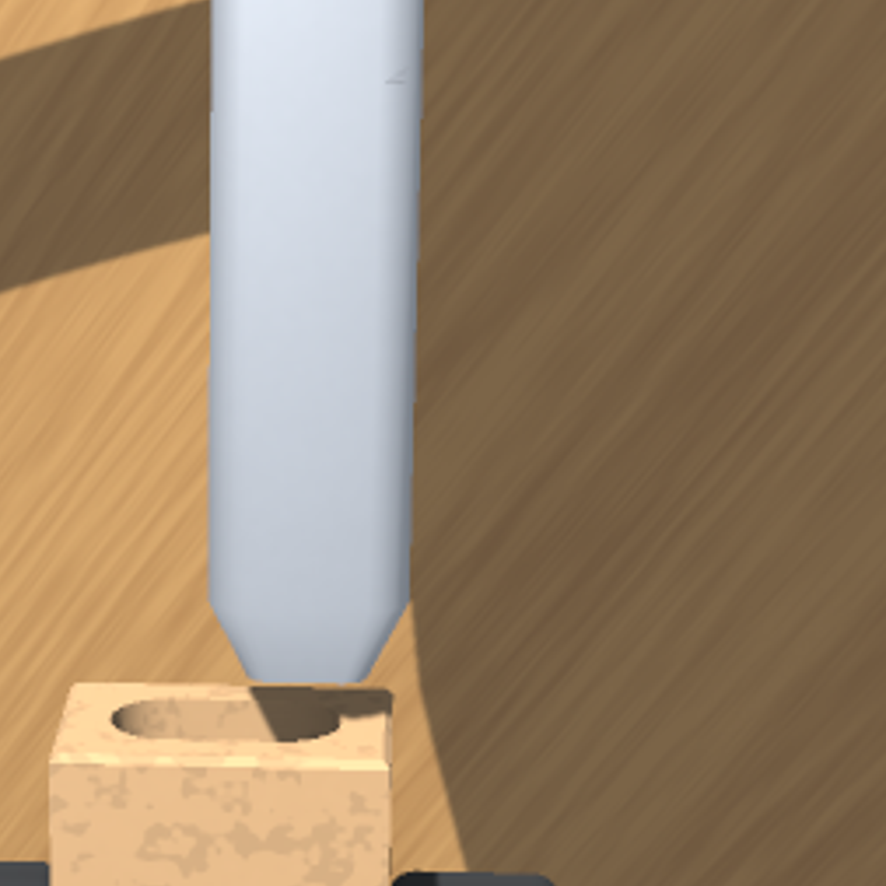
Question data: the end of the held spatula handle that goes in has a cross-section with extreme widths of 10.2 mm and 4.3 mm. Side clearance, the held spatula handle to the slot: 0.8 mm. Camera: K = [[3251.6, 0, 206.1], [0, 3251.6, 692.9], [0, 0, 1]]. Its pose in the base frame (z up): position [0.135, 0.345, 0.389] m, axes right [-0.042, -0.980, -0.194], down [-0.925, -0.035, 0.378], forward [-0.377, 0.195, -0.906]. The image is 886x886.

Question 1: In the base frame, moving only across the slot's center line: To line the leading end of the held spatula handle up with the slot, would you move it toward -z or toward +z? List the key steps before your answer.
Move to the right ≈ -4.2 mm, along [-0.04, -0.98, -0.17]
Move away from the viewer ≈ 0.0 mm, along [-0.04, 0.18, -0.98]
z: -4.2 × -0.17 + 0.0 × -0.98 = 0.7 mm
Answer: +z
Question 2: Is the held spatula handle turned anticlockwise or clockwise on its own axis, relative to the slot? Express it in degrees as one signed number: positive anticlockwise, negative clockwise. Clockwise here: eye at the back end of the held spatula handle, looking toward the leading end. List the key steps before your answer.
Across its leading end, its midline runs from (247, 675) to (366, 677)
Matched to the slot, that would run from (247, 674) to (366, 677)
So it's rolled about 1° anticlockwise
Answer: +1
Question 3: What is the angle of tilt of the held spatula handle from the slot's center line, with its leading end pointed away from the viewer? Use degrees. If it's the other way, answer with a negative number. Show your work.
If it were straight, the held spatula handle would be seen about 70° from end-on
It's seen about 74° from end-on
Its back end leans 74 - 70 = 4° away from the viewer, so its leading end points toward the viewer
Answer: -4
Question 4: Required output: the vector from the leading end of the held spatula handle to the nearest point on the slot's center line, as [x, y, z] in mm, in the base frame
[0.2, 4.1, 0.7]
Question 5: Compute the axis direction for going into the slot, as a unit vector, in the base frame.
[-1.00, 0.03, 0.04]
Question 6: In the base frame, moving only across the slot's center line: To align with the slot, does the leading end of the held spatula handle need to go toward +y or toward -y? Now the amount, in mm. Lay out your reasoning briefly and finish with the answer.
Move to the right ≈ -4.2 mm, along [-0.04, -0.98, -0.17]
Move away from the viewer ≈ 0.0 mm, along [-0.04, 0.18, -0.98]
y: -4.2 × -0.98 + 0.0 × 0.18 = 4.1 mm
Answer: +y, 4.1 mm
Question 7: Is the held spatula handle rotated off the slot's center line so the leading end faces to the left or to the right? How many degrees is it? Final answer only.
0 degrees
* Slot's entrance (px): (225, 719)
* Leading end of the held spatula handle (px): (307, 676)
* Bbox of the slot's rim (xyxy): [111, 698, 340, 741]
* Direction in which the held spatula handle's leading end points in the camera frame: [-0.01, 0.96, 0.28]
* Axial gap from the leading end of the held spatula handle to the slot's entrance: 2.4 mm
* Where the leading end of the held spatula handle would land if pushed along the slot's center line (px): (306, 720)
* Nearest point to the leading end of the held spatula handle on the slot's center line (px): (225, 675)
